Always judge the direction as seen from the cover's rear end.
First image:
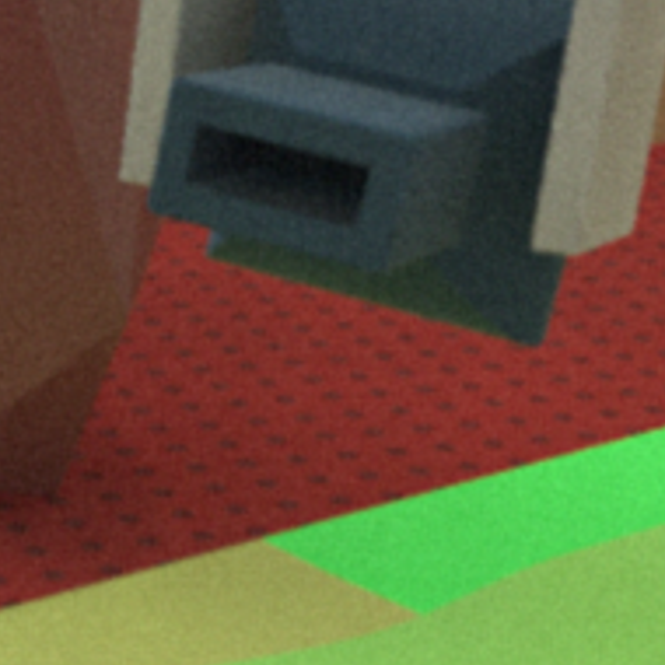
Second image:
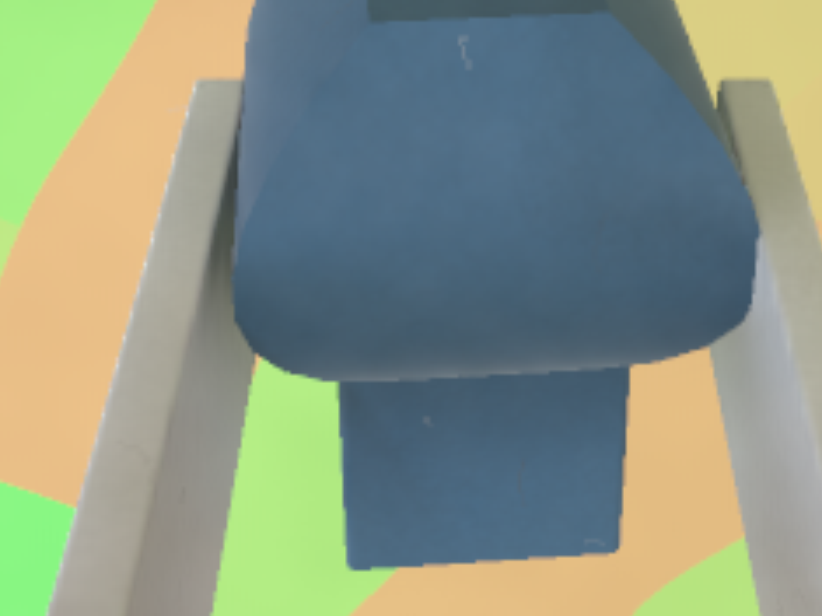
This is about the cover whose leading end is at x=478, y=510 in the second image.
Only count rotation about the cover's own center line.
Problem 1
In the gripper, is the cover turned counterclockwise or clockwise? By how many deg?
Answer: Counterclockwise, 5 deg
